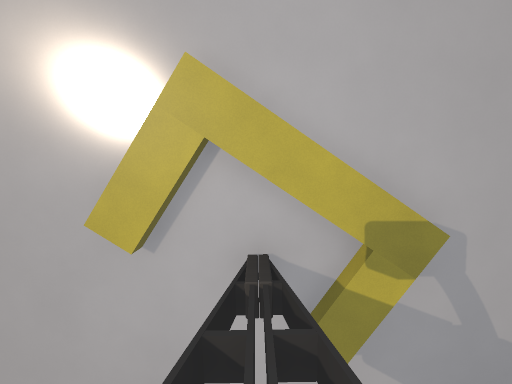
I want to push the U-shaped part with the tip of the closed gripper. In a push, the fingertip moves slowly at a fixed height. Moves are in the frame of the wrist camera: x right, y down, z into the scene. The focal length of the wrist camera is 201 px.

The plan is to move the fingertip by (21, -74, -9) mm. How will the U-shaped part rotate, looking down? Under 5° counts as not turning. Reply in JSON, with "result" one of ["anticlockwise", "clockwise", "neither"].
{"result": "neither"}

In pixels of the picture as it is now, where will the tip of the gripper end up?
(297, 137)

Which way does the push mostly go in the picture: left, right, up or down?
up

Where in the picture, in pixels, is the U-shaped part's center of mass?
(279, 209)
